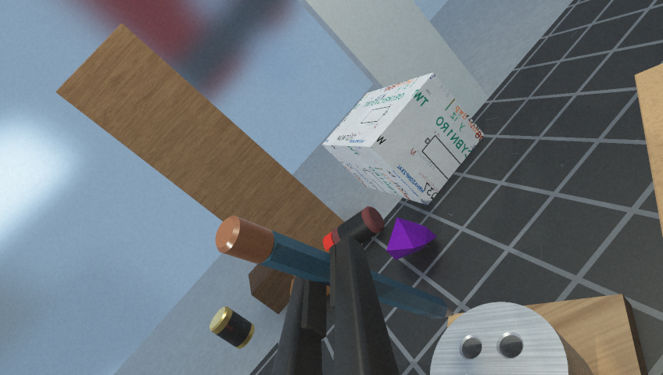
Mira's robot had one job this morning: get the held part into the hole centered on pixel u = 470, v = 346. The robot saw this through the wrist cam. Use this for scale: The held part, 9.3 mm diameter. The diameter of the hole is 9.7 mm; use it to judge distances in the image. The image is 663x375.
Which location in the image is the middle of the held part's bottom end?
[452, 314]

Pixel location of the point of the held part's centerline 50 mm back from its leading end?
[394, 293]

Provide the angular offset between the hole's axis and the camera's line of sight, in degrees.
41.1°

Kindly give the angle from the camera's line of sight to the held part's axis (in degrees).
24.9°

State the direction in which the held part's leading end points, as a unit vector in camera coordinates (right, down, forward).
[0.66, 0.39, 0.64]

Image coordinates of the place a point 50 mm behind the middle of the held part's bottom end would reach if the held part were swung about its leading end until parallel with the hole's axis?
[382, 250]

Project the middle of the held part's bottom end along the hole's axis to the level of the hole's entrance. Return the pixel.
[465, 325]

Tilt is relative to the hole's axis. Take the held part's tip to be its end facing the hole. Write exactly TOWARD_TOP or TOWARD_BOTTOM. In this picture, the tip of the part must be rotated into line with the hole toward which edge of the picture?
TOWARD_BOTTOM

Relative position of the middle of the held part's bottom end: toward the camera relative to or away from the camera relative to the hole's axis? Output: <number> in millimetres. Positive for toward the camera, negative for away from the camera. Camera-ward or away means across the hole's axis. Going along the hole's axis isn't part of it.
-9.7

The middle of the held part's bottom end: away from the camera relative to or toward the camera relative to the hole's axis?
Away

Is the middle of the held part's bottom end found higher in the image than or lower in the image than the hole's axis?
Higher

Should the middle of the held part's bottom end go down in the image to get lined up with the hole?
Yes

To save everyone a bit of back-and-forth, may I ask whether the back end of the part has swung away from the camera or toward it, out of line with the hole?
Toward
